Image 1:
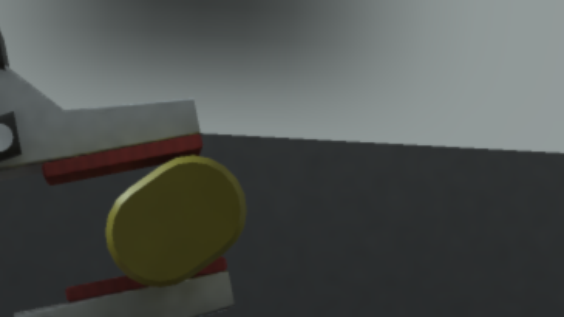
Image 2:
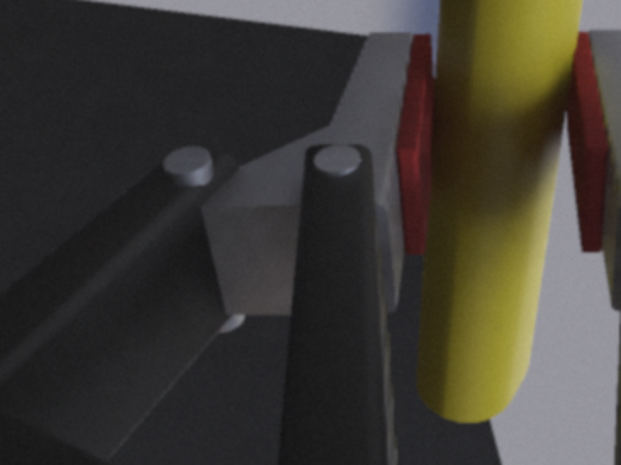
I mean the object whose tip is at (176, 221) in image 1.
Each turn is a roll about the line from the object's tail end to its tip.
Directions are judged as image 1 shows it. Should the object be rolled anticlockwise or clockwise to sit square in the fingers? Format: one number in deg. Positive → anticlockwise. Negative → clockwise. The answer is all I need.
-24.3

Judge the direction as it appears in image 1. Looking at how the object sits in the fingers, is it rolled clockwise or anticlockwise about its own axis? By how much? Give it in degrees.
24.3° anticlockwise
